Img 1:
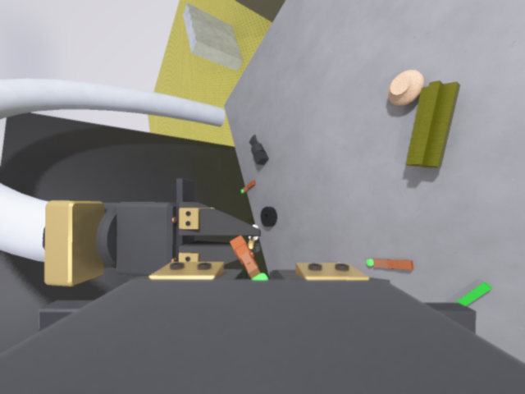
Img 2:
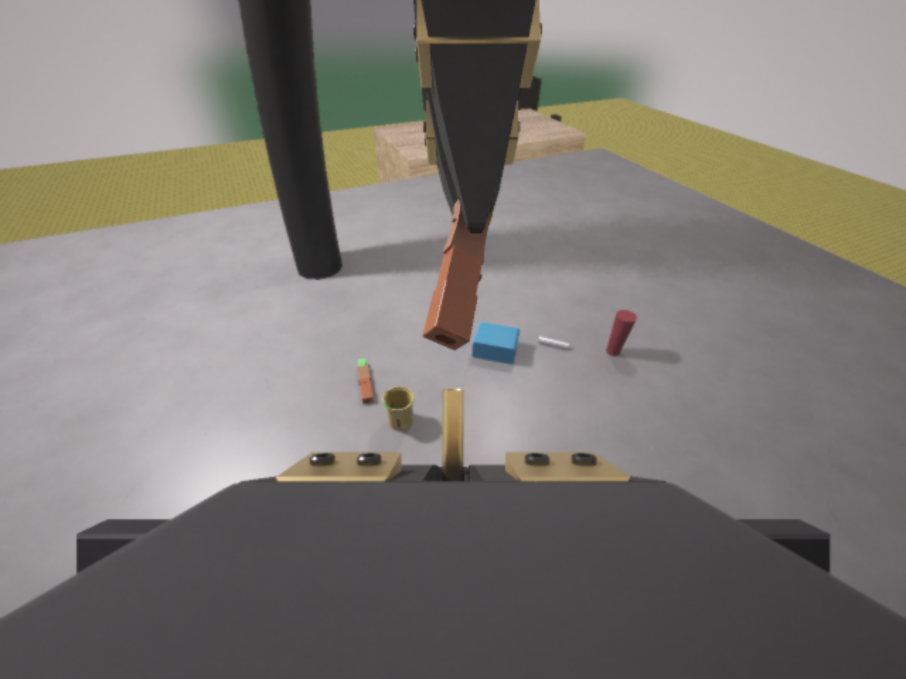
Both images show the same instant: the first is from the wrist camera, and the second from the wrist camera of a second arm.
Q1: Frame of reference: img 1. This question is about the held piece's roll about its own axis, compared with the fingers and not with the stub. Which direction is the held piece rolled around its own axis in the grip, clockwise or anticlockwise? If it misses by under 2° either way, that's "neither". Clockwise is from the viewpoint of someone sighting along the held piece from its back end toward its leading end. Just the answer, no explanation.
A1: Anticlockwise
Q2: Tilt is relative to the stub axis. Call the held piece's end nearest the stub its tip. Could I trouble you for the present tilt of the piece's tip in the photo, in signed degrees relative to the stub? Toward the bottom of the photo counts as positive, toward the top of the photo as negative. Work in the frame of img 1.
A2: -10.5°
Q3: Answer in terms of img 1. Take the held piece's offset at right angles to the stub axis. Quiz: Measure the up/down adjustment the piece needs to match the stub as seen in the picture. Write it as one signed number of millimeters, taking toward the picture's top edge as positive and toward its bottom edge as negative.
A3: -2 mm
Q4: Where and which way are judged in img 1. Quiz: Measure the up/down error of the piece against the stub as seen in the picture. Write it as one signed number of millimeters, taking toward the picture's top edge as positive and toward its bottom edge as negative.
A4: +2 mm
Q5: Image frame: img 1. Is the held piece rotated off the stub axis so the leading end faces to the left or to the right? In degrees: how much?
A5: Left, 15.6°
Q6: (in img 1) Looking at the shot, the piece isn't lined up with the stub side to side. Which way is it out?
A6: Left
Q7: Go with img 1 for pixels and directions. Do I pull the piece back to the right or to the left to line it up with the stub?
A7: right
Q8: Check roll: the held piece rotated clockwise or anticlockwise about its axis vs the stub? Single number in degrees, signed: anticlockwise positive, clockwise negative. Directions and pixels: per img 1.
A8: +29.0
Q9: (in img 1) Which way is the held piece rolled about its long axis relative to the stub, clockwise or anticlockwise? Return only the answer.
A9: Anticlockwise
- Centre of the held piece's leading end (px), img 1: (239, 245)
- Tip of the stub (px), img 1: (250, 245)
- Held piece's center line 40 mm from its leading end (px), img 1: (253, 270)
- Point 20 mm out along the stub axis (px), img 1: (249, 250)
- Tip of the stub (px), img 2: (453, 389)
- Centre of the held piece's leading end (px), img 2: (445, 339)
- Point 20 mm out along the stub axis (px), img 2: (453, 324)
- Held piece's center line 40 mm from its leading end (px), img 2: (468, 234)
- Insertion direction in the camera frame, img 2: [0.00, 0.99, -0.17]
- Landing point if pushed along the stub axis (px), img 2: (445, 386)
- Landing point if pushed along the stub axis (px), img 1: (240, 242)
